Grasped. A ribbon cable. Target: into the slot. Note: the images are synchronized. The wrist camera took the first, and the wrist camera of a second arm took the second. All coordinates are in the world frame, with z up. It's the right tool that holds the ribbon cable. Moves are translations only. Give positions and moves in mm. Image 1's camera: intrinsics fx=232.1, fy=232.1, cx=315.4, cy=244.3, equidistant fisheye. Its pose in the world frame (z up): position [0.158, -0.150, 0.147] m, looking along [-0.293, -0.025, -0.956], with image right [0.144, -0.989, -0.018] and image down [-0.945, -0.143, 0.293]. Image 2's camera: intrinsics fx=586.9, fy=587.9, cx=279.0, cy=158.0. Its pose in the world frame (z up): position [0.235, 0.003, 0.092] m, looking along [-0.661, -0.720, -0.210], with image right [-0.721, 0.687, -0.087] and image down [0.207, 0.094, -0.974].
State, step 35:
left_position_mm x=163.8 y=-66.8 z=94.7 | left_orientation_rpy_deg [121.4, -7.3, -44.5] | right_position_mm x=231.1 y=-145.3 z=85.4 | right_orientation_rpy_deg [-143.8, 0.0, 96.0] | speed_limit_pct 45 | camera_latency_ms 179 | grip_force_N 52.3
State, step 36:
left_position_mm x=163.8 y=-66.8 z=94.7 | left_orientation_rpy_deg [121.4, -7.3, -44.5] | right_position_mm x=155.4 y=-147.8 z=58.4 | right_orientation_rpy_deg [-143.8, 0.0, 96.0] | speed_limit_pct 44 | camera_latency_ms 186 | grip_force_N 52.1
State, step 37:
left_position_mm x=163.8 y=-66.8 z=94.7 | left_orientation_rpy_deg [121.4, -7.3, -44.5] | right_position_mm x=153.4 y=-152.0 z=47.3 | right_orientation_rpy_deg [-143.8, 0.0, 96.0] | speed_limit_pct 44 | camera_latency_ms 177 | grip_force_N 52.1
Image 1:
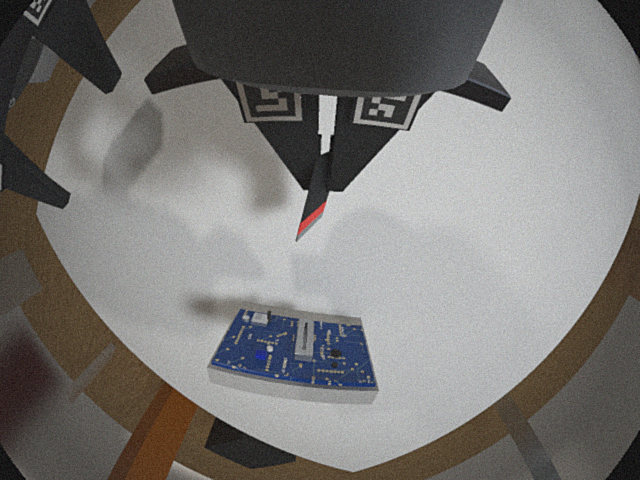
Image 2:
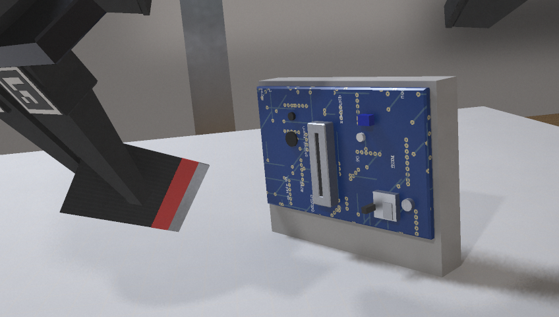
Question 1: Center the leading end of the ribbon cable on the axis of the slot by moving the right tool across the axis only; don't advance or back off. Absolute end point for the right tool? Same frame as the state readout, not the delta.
x=153.4 y=-158.0 z=43.3
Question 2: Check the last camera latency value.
177 ms
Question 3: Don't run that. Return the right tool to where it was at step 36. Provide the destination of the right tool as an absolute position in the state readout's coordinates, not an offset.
x=155.4 y=-147.8 z=58.4
